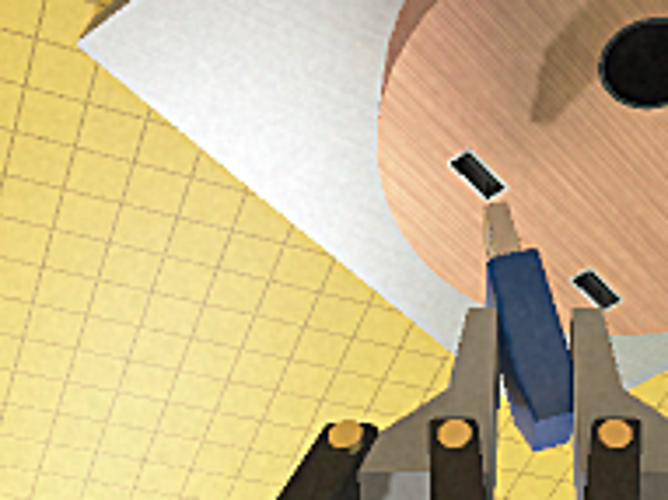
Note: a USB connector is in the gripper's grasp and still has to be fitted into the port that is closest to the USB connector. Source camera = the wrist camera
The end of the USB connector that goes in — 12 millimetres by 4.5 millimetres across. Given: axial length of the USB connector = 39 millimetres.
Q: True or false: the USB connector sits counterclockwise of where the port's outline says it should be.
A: False.
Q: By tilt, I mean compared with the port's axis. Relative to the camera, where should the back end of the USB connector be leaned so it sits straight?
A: Toward the camera
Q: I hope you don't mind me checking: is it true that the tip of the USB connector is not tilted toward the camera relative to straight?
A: No
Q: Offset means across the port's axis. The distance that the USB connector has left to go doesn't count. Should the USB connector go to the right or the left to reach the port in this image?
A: The left
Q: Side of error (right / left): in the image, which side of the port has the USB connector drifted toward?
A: Right
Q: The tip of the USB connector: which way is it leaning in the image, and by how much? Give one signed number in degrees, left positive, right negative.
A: 11°
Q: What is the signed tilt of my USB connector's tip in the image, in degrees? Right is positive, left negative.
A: -11°
